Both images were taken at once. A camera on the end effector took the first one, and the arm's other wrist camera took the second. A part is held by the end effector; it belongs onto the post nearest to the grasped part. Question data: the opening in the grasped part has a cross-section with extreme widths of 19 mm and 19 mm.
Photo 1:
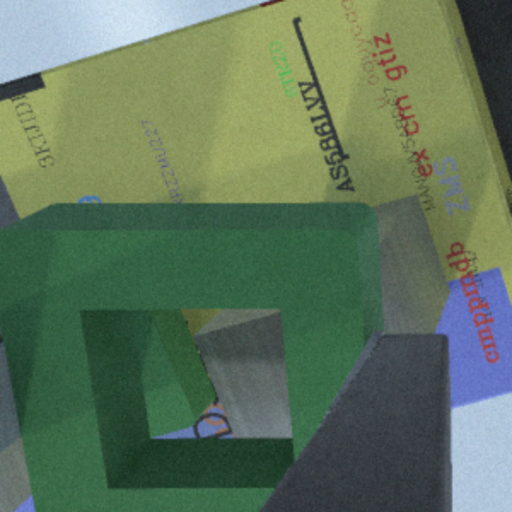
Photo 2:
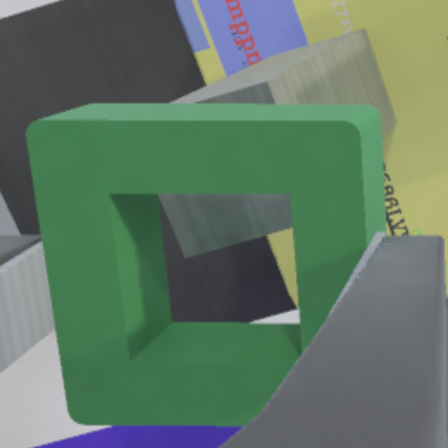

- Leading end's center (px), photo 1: [227, 358]
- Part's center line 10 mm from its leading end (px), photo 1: [197, 394]
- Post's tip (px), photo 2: [225, 172]
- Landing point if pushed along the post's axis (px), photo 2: [265, 224]
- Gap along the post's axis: 9.3 mm

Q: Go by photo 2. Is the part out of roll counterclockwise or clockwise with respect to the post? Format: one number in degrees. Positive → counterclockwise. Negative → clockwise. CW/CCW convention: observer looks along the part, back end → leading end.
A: -16

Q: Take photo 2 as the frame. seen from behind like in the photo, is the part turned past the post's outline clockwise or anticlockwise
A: clockwise
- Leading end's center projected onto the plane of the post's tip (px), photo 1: [252, 331]
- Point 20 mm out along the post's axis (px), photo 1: [246, 458]
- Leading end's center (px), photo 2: [243, 247]

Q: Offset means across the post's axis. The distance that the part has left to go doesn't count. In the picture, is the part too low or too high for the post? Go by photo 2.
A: It's too low in the picture.

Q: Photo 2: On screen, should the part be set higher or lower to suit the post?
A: higher
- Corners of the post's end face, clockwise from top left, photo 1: [193, 336], [342, 294], [394, 436], [250, 475]
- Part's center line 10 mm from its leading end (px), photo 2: [213, 274]
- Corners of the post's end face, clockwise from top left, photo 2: [127, 122], [267, 81], [319, 220], [185, 258]
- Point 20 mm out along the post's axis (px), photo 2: [163, 218]
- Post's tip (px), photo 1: [295, 387]

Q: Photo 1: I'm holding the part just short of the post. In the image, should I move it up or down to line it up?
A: down
